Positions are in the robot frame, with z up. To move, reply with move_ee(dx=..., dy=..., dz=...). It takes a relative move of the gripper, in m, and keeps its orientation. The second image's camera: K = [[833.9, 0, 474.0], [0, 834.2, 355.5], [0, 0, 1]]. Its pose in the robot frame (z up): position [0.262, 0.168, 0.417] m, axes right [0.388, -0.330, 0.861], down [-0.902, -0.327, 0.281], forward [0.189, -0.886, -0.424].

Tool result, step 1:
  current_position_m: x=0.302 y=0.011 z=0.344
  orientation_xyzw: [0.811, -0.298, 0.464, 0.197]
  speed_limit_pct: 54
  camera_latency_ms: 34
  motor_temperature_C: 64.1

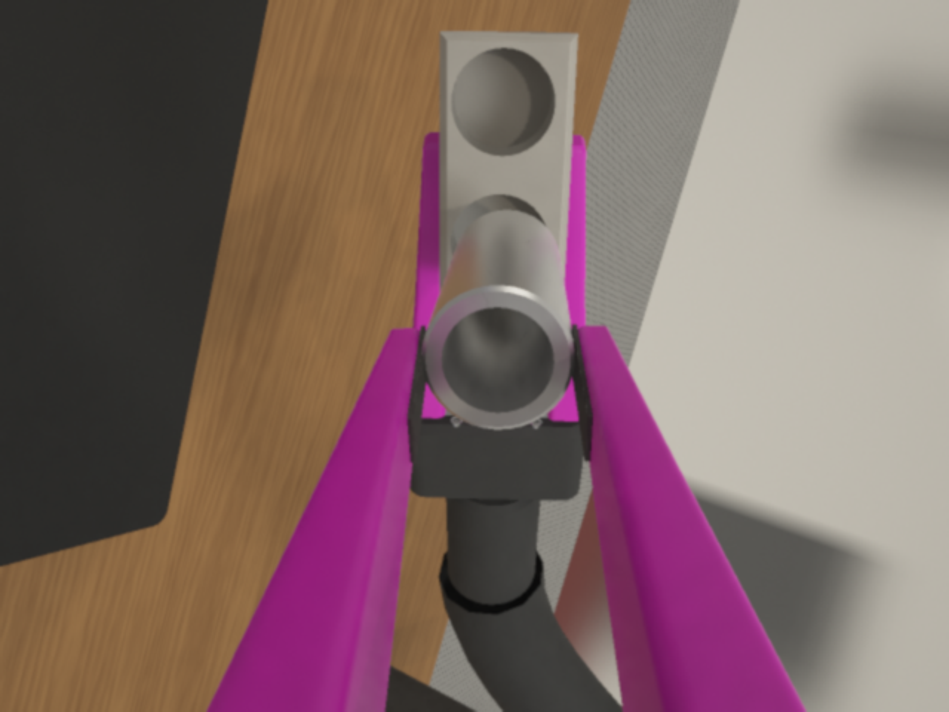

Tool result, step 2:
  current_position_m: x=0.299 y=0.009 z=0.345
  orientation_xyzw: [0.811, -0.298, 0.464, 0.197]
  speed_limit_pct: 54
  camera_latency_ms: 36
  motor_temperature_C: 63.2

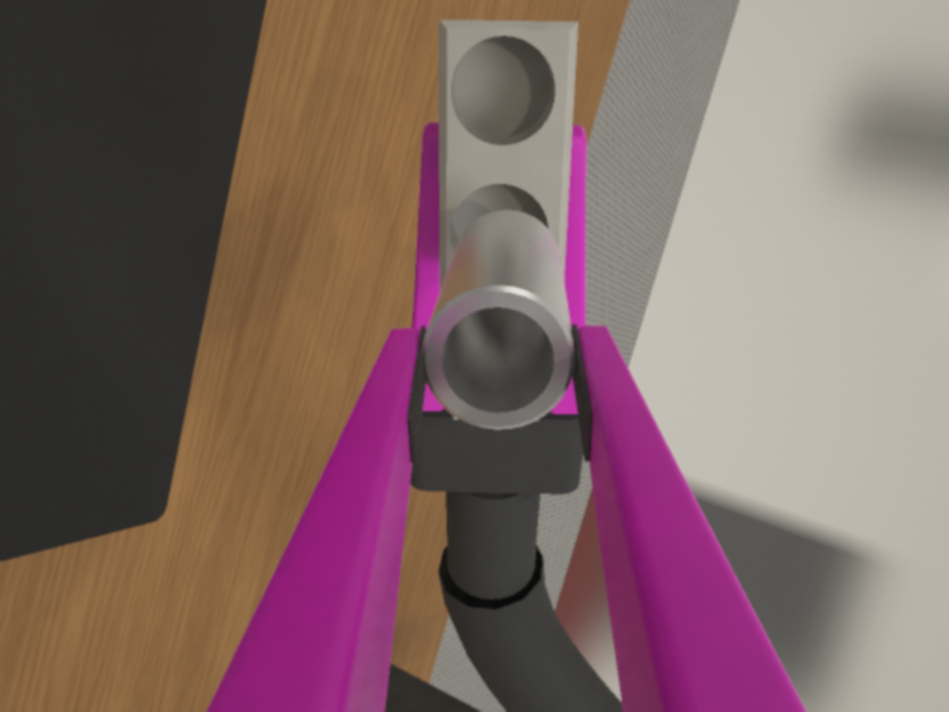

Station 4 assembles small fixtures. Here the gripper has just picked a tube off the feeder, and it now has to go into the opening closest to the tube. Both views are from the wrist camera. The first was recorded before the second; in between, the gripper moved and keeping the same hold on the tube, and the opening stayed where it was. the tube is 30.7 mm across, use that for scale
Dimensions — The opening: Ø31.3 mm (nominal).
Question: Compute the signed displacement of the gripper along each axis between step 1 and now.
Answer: x=-0.003 y=-0.002 z=0.001

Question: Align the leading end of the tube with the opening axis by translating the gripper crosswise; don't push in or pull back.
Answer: move_ee(dx=0.001, dy=0.002, dz=-0.002)
